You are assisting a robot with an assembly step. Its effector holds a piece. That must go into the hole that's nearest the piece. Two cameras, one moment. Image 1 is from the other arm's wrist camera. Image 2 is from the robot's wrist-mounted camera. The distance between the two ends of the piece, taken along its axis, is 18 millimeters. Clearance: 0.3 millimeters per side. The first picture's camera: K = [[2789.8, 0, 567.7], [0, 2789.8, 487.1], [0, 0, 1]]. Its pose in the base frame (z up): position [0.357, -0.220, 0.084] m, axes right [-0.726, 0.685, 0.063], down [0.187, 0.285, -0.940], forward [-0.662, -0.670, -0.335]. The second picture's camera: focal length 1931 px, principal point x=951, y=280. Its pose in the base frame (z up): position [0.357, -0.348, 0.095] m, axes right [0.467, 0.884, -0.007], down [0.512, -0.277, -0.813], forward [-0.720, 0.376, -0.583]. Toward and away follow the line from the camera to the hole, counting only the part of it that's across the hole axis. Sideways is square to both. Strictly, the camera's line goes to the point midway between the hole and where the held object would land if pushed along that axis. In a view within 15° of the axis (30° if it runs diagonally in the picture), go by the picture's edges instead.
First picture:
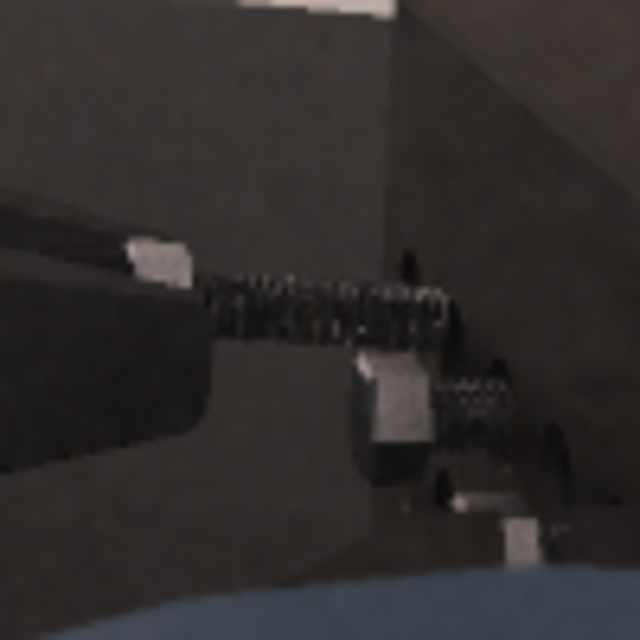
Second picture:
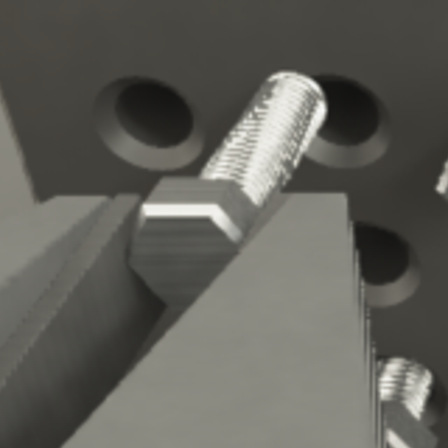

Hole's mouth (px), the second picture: x=336, y=122
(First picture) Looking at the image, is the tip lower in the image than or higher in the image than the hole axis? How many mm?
2.1 mm higher
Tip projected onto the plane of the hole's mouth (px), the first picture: x=444, y=319
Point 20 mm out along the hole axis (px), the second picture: x=236, y=326
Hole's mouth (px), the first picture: x=452, y=355
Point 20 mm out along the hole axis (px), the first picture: x=105, y=363
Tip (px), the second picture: x=293, y=101
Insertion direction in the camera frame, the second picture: [-0.01, -0.58, 0.81]
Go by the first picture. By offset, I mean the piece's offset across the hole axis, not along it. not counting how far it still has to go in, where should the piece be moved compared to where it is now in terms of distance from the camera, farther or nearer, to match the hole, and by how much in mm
nearer, 1.6 mm
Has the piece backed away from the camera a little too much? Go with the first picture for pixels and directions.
Yes
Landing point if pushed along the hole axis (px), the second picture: x=295, y=99
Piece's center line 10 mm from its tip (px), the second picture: x=241, y=183
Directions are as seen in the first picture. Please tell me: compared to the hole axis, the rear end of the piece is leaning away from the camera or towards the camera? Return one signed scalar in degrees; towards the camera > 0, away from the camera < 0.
1
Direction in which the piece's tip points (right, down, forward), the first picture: [0.95, 0.04, 0.30]
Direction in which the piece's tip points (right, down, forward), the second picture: [-0.01, -0.52, 0.86]
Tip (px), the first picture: x=439, y=319
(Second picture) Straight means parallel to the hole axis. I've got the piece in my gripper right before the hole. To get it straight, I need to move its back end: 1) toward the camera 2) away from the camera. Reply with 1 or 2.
2
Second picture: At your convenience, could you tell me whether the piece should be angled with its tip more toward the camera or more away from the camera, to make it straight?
Toward
